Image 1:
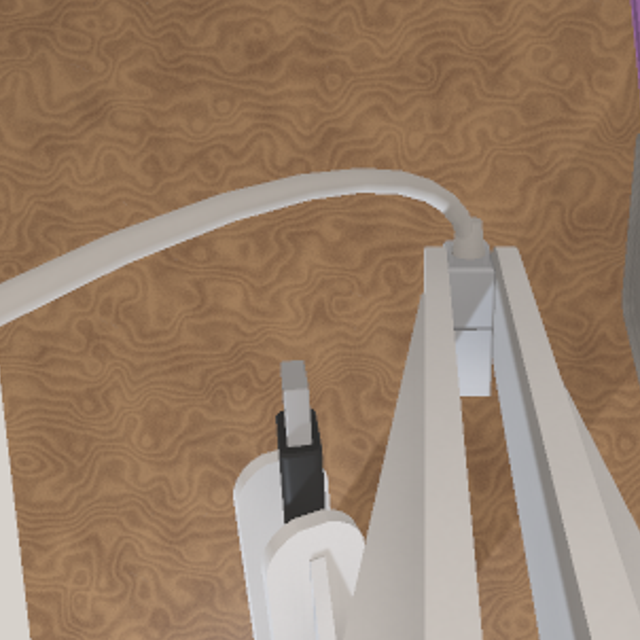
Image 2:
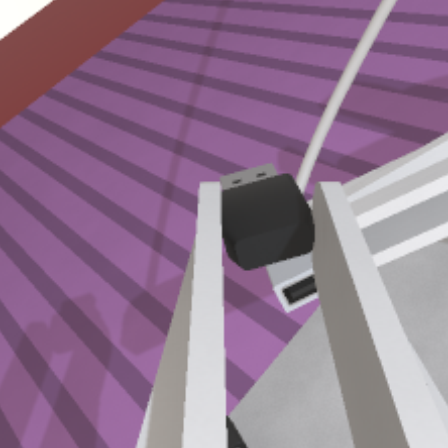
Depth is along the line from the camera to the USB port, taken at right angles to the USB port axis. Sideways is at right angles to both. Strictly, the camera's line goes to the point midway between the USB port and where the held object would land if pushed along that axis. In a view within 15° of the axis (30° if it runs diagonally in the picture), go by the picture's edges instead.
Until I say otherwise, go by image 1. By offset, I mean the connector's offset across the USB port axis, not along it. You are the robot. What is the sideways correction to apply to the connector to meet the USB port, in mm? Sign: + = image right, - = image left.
+31.7 mm
